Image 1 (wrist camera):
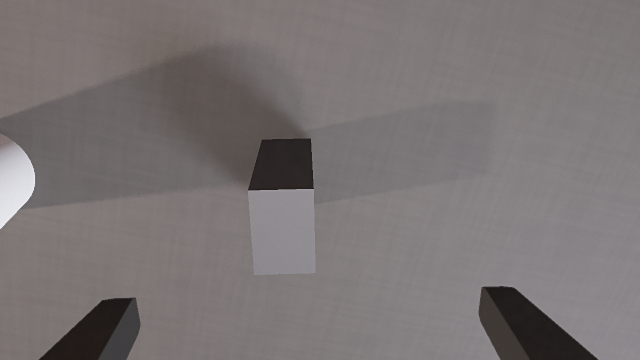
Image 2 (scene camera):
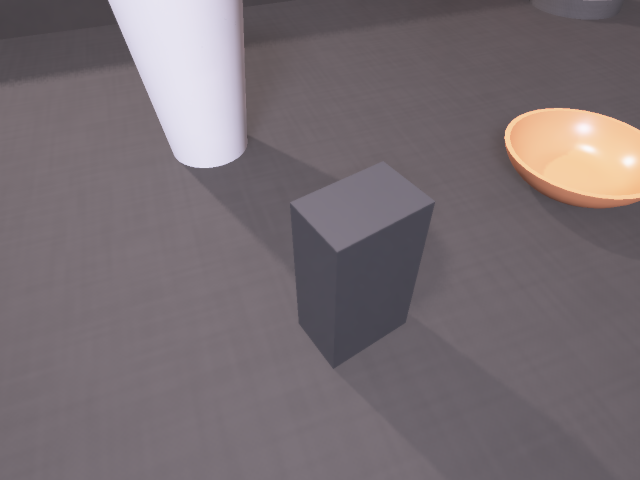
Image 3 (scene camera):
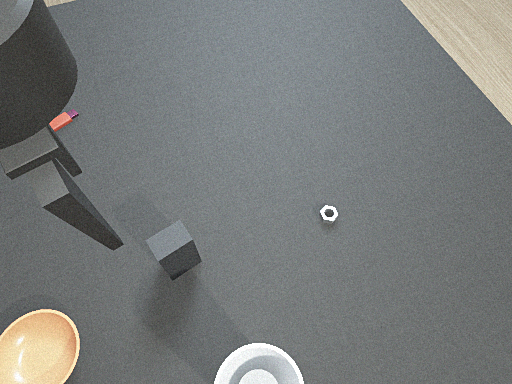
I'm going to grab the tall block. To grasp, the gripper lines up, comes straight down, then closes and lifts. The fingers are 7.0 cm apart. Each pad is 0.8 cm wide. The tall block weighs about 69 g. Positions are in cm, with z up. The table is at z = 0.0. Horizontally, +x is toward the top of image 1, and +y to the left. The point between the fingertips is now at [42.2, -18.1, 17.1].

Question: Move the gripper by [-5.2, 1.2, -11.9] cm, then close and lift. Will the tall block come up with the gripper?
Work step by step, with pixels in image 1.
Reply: Open fingertips: [208, 247] and [357, 243]
Their height above the table: 5.2 cm
Way in: clear.
The fingers overlap it by 2.0 cm from their tips.
Width at the pads: 2.6 cm
Once gripped, the pads press on it head-on.
Weight: about 69 g
Center of mass: [285, 198], 1.8 cm horizontally from the middle of where it's gripped
The pads can hold that.
Answer: Yes.
